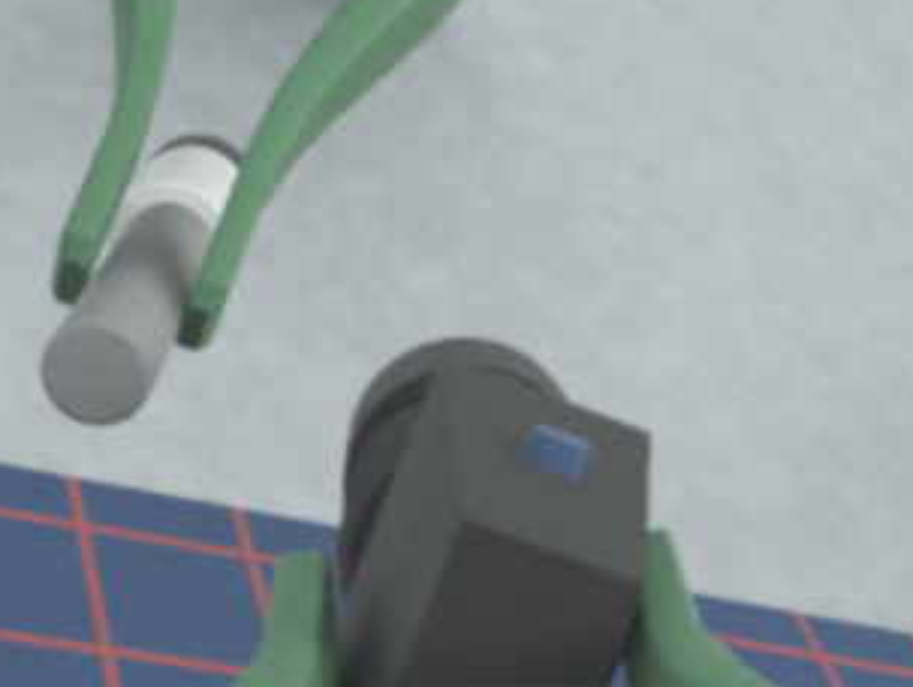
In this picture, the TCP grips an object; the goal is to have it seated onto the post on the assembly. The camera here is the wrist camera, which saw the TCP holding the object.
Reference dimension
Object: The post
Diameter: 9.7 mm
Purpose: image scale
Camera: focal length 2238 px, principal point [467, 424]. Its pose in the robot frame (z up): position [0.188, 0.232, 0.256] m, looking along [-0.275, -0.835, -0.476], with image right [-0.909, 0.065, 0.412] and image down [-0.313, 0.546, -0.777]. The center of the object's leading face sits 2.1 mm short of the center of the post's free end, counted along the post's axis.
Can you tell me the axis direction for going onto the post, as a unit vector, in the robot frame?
[-0.16, -0.95, -0.25]

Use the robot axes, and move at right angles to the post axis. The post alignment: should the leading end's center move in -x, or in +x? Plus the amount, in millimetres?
+x, 30.9 mm

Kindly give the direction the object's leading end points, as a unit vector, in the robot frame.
[-0.18, -0.93, -0.32]

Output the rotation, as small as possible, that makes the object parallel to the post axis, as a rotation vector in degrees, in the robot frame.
[-4, 0, 1]

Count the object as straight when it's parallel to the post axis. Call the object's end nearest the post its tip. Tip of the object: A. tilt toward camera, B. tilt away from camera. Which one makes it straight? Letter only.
A

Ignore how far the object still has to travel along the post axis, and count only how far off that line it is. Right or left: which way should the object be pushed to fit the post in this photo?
It should be pushed to the left.
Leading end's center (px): [463, 451]
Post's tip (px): [96, 374]
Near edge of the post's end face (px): [105, 328]
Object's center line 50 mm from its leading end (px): [483, 616]
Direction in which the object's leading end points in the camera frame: [-0.03, -0.20, 0.98]
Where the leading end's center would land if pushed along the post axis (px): [463, 444]
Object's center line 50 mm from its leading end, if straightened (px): [475, 675]
